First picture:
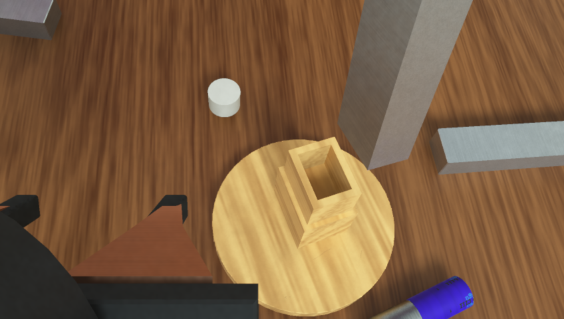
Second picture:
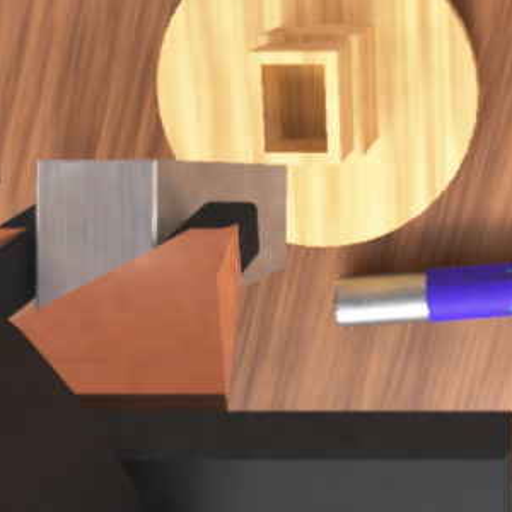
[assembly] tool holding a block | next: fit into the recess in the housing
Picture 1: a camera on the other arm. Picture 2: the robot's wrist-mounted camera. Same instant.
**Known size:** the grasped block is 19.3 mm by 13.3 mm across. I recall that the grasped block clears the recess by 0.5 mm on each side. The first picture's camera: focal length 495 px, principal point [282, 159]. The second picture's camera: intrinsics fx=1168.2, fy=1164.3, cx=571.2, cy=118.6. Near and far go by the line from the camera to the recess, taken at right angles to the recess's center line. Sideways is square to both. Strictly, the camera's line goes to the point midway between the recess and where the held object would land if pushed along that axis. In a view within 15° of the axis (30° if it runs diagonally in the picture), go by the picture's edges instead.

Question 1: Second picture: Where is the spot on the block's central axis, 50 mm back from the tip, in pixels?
[184, 228]

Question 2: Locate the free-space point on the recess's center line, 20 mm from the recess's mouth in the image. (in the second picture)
[272, 124]

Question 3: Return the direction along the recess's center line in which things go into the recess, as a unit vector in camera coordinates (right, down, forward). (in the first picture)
[-0.09, 0.45, 0.89]

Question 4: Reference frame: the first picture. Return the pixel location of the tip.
[371, 141]

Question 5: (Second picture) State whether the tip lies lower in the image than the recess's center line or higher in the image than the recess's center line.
Lower

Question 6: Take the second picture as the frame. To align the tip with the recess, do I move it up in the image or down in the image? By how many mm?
Up, 13.0 mm

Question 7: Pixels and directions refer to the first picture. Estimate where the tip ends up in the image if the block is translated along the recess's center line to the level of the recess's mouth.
[341, 199]

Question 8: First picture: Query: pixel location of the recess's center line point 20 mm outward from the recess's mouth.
[333, 146]

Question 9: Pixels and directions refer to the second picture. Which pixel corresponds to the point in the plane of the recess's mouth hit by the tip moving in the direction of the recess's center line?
[303, 164]

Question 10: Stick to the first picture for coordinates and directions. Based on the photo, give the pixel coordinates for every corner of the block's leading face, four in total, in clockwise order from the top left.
[338, 124], [374, 116], [405, 159], [367, 169]

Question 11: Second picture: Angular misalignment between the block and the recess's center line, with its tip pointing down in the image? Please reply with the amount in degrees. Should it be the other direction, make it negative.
13

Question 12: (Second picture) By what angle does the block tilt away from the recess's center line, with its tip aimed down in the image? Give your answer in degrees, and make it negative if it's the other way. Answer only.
13

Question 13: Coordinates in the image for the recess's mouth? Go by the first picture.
[324, 171]

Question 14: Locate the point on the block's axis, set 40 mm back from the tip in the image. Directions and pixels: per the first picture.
[407, 26]

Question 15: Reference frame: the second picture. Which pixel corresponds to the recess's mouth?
[294, 108]

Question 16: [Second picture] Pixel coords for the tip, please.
[251, 215]

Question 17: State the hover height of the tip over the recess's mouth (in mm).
45.1 mm

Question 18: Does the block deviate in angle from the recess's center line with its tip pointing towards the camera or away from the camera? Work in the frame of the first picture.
Towards

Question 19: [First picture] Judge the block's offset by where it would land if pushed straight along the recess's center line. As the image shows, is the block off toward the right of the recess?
Yes
